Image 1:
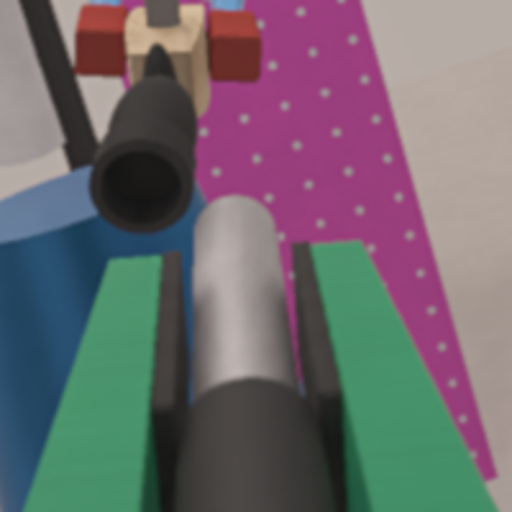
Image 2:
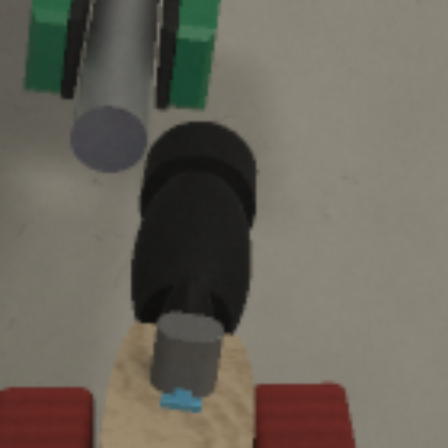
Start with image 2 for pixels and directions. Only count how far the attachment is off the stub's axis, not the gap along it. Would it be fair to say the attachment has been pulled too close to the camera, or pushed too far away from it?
pulled
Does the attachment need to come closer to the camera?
No.
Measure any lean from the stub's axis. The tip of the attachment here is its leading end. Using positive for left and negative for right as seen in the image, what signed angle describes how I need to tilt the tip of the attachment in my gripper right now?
2°
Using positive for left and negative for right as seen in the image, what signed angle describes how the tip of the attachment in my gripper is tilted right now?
-2°
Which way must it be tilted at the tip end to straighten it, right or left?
left
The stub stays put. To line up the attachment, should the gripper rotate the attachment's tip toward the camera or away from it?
Rotate the tip 4° toward the camera.
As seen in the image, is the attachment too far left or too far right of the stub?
Too far right
